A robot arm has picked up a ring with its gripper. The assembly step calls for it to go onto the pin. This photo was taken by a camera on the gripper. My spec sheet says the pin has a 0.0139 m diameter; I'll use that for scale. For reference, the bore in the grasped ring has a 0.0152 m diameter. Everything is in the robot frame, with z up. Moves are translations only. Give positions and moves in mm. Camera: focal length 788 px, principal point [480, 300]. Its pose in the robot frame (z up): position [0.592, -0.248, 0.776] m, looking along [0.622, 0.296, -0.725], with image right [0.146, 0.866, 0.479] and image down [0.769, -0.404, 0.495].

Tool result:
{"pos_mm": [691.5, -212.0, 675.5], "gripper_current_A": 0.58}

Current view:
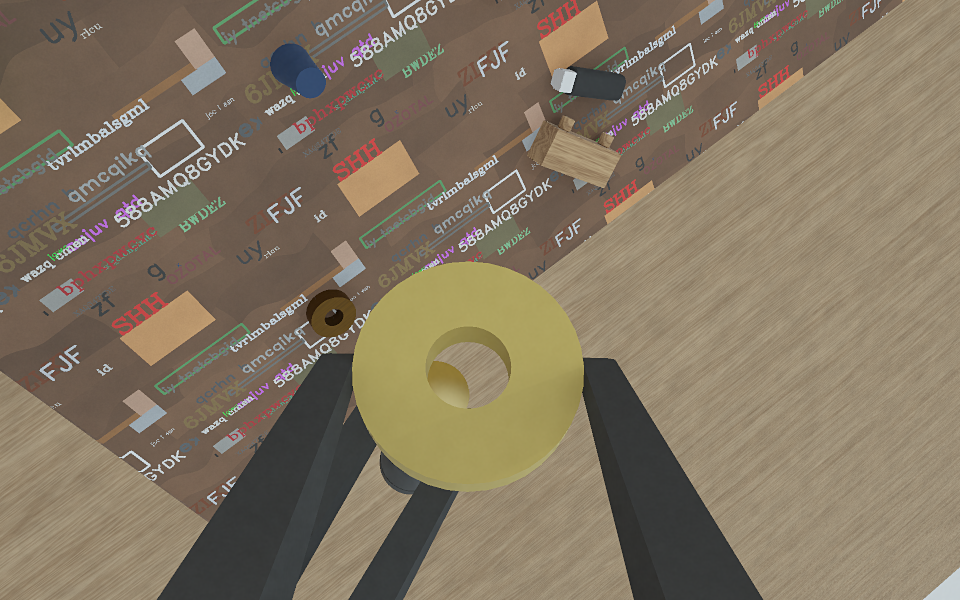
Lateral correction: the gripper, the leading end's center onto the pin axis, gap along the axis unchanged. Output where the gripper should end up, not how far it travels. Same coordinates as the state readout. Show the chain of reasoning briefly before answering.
Now at [691.5, -212.0, 675.5]
Move by [-1.7, -4.0, -2.6]
x: 691.5 - 1.7 = 689.8
y: -212.0 - 4.0 = -216.0
z: 675.5 - 2.6 = 672.9
Answer: [689.8, -216.0, 672.9]
